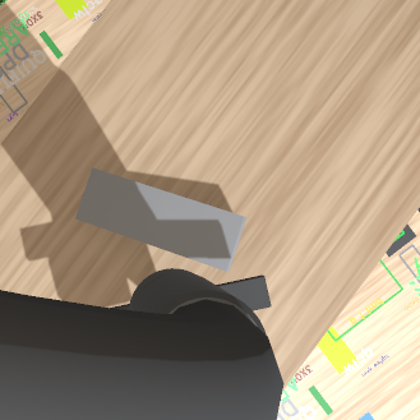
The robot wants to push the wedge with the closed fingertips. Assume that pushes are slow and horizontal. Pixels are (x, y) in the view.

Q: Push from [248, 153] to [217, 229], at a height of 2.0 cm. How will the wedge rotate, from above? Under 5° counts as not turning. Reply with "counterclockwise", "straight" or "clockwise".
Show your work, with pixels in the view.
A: In the view, it goes mostly down.
The center of mass is at [177, 224].
The push's line passes right of the center of mass.
Pushing down, right of the center of mass, turns it clockwise.
Answer: clockwise
